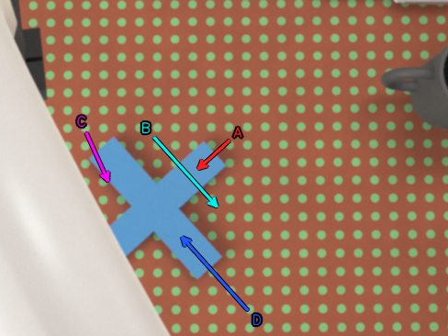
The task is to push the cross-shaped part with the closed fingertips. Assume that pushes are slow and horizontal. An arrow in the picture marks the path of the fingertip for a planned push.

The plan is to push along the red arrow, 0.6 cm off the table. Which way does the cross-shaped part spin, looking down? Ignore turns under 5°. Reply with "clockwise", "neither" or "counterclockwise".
neither
